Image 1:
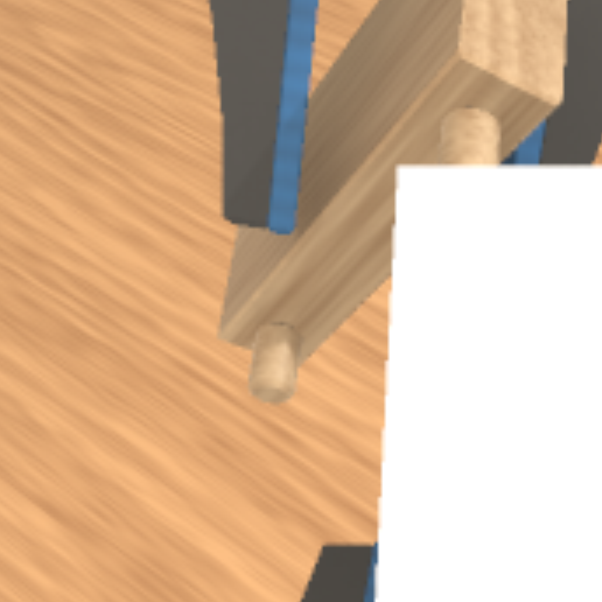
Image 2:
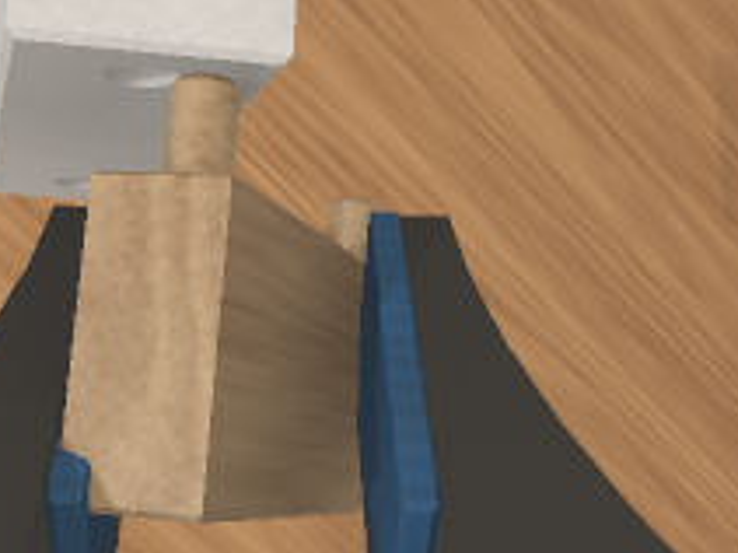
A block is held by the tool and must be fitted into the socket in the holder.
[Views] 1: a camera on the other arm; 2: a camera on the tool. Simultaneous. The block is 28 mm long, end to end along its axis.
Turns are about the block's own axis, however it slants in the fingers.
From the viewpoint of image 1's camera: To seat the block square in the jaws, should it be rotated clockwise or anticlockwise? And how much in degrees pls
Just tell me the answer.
20° anticlockwise
